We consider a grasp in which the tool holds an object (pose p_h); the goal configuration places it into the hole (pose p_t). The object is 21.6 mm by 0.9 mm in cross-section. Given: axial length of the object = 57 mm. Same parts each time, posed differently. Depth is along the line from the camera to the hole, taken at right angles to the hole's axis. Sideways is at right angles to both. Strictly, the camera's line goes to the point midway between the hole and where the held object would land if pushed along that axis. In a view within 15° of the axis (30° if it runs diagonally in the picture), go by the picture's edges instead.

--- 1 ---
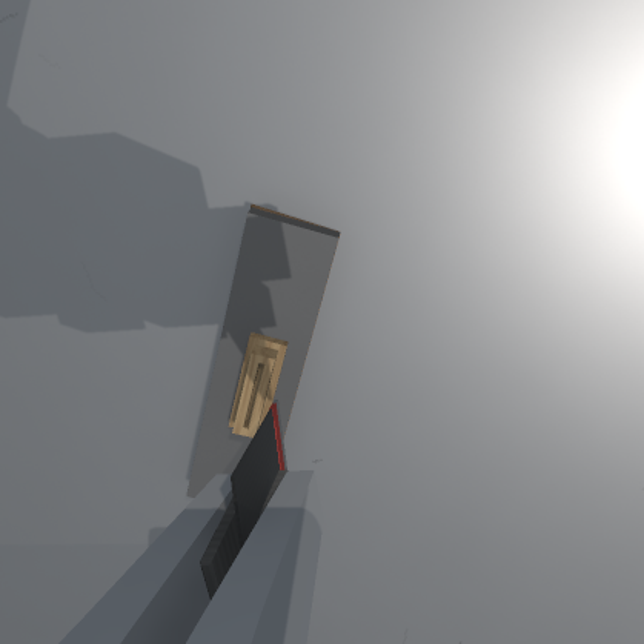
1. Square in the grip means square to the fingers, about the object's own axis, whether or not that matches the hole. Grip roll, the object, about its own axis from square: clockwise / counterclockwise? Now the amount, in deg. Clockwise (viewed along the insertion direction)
3 degrees counterclockwise
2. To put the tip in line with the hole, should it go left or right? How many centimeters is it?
1.09 cm left
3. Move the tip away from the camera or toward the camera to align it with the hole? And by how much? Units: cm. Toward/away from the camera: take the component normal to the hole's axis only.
0.61 cm away
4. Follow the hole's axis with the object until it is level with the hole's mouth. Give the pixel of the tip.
(297, 390)

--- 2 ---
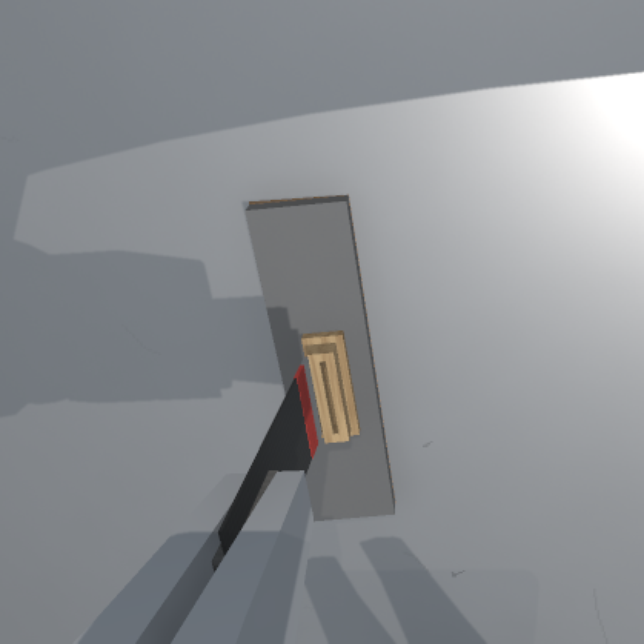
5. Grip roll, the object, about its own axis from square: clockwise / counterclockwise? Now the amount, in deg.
0 degrees
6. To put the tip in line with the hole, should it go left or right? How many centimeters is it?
0.40 cm right
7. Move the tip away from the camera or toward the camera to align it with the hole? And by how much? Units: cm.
0.49 cm away
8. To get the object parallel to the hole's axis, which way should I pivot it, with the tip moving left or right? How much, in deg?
5 degrees left
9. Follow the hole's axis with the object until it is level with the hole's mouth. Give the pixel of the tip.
(317, 380)
